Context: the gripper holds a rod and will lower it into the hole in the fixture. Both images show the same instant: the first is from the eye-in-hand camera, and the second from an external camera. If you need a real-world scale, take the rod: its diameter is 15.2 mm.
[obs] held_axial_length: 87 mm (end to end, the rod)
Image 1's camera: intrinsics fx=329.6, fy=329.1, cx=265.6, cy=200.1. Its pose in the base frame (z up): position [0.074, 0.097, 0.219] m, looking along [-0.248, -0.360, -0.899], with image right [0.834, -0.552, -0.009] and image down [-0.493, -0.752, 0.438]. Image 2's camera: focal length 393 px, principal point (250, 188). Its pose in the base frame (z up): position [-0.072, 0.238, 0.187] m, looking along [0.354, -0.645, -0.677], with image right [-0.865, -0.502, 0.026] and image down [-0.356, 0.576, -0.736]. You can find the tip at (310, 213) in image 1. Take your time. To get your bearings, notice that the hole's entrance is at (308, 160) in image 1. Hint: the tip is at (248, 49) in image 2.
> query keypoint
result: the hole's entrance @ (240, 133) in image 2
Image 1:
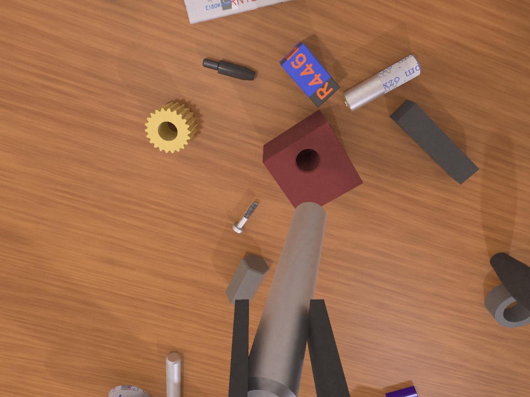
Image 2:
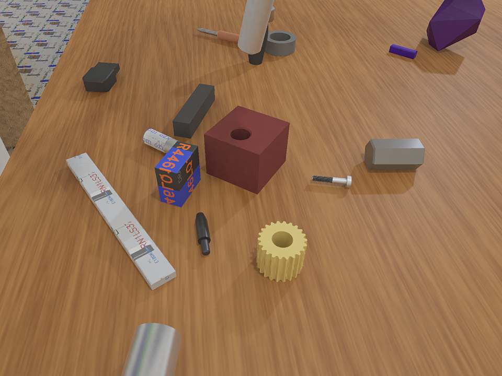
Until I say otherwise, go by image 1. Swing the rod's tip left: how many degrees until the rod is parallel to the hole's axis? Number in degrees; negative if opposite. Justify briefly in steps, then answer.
Tip at (310, 213)
50 mm back along its center line: (292, 292)
If it were straight, that would be at (327, 284)
The difference has a component of 36.8 px left
At about 2.96 px/mm, that's 36.8 / 2.96 = 12.4 mm
Its rear end leans asin(12.4 / 50) = 14° that way, so its tip points right
So: 14
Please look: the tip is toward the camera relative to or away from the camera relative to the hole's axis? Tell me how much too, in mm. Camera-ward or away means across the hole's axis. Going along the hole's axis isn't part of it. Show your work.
Image 1: tip at (310, 213), hole at (308, 160)
Image 2: tip at (248, 49), hole at (240, 133)
Let g be the gap along the axis, d the offset away from image 1's camera, and s the offset to the right in image 1
s ≈ -6.3 mm
In image 1 it looks 23.8 mm out along the axis: 0.34 g + 0.94 d + 0.04 s = 23.8
In image 2 it looks 53.4 mm out along the axis: 0.82 g + 0.39 d + 0.42 s = 53.4
Solving: g = 67.9 mm, d = 1.0 mm
So: Away, 1.0 mm
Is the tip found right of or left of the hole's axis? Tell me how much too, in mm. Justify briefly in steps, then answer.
Tip at (310, 213), hole at (308, 160)
Gap along the axis ≈ 67.8 mm
Pushed straight in, it lands at (299, 164)
Its miss has a component of 9.7 px left
Scale that way ≈ 1.55 px/mm
Offset = 9.7 / 1.55 = 6.3 mm
So: Left, 6.3 mm
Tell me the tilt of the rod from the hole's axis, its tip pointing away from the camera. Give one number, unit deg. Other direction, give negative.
-1
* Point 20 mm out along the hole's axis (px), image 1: (311, 171)
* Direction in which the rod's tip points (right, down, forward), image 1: [0.24, -0.51, 0.83]
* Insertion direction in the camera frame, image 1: [0.01, -0.44, 0.90]
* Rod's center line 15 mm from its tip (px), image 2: (253, 27)
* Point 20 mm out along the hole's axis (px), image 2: (240, 110)
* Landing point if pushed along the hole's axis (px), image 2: (246, 136)
